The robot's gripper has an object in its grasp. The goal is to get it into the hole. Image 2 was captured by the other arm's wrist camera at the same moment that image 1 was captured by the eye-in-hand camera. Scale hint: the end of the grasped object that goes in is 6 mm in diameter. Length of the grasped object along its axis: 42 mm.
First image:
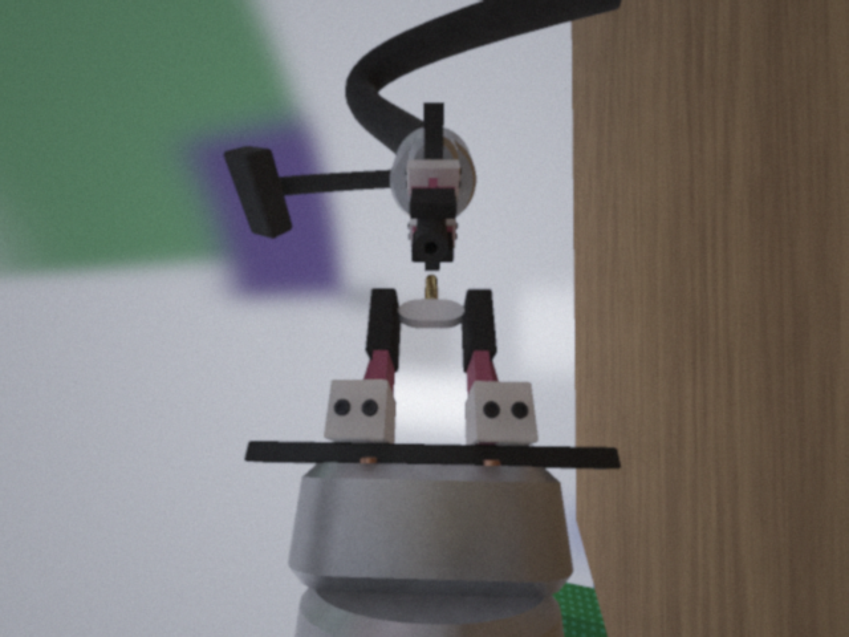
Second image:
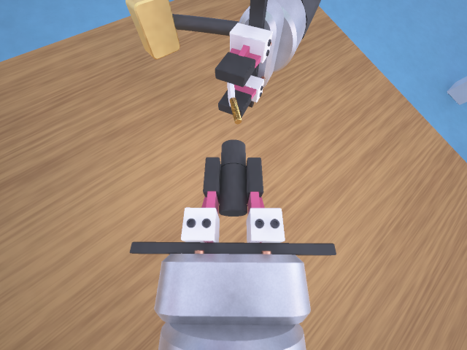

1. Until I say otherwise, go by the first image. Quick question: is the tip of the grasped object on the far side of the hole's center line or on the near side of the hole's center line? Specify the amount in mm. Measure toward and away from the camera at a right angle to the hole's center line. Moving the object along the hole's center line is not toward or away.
4 mm to the far side
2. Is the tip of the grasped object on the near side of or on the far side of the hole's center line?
far side
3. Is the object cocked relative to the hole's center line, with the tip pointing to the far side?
yes
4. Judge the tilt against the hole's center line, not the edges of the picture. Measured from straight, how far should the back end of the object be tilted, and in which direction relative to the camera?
11°, away from the camera
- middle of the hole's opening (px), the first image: [431, 248]
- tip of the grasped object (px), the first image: [431, 279]
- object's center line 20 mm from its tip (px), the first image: [431, 297]
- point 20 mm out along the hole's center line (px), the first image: [430, 268]
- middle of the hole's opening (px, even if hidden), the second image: [233, 146]
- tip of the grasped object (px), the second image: [238, 121]
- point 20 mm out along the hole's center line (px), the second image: [233, 125]
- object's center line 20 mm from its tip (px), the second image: [233, 103]
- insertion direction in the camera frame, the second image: [-0.01, 0.90, -0.43]
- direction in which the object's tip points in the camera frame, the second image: [0.18, 0.89, -0.43]
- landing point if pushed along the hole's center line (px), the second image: [238, 147]
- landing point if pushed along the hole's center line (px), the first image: [431, 254]
